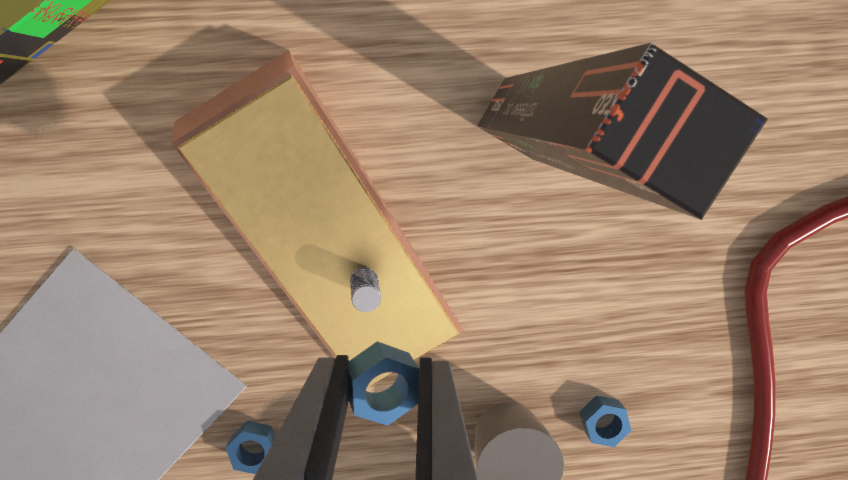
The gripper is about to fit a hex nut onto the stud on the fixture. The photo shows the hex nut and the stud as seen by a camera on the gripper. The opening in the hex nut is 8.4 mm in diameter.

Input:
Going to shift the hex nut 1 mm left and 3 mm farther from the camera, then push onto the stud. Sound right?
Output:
No. Tilt the hex nut's back end 10° left, pivoting on its leading end. Then make that move, and push it straight on.

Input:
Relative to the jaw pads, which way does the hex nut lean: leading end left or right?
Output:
Left

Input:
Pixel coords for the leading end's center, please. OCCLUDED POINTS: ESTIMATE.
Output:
(377, 373)

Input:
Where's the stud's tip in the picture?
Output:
(366, 299)

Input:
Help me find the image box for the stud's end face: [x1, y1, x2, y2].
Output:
[351, 285, 381, 312]

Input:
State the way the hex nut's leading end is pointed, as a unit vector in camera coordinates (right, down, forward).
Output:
[-0.31, -0.31, 0.90]

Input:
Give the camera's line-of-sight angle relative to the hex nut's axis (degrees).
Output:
34°

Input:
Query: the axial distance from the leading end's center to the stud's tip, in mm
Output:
41 mm

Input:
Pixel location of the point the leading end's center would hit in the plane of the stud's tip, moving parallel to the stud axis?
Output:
(367, 289)
